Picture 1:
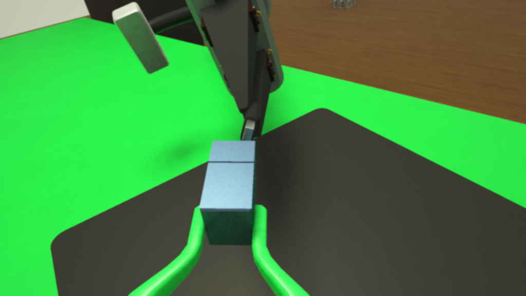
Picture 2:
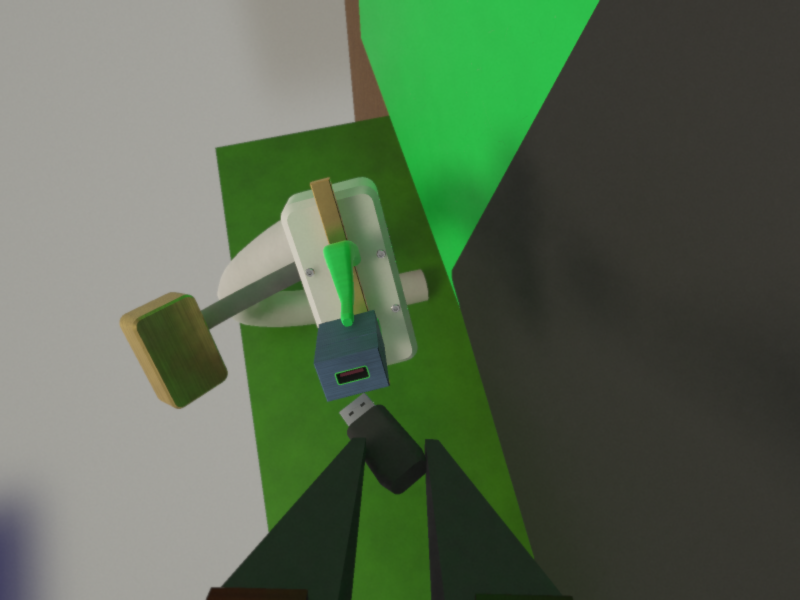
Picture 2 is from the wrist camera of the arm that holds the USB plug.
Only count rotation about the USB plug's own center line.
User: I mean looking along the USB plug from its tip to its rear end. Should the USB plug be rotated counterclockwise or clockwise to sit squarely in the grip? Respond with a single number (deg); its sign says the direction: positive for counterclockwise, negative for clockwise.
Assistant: 31.6
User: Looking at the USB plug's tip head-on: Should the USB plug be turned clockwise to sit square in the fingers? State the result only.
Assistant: No
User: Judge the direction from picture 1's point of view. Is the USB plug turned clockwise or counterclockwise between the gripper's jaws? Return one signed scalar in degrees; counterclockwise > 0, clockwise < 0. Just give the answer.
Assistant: -31.6
